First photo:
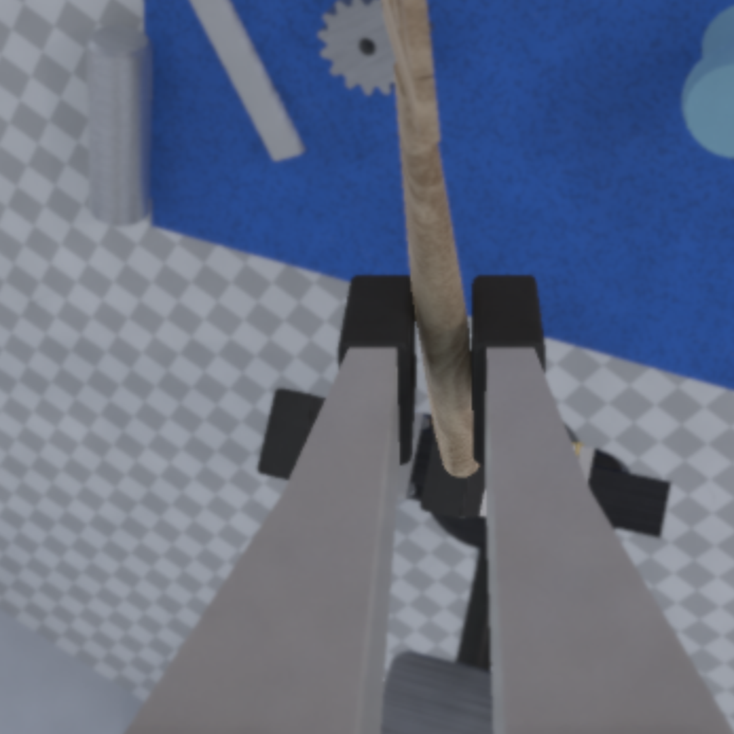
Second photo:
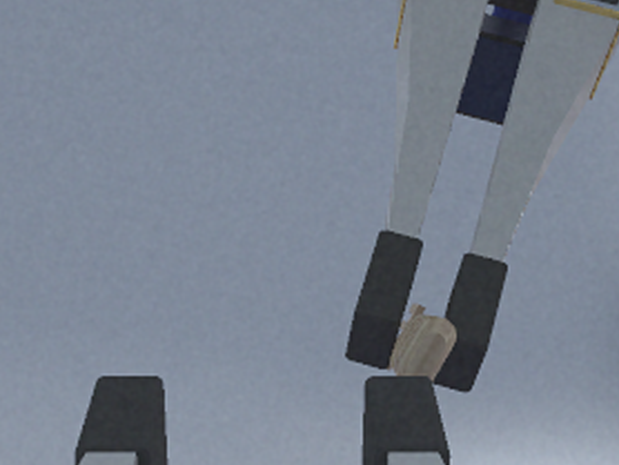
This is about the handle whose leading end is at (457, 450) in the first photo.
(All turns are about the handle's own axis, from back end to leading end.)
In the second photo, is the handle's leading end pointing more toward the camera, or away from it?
toward

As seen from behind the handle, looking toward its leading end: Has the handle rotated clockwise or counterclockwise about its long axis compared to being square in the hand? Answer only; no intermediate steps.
counterclockwise
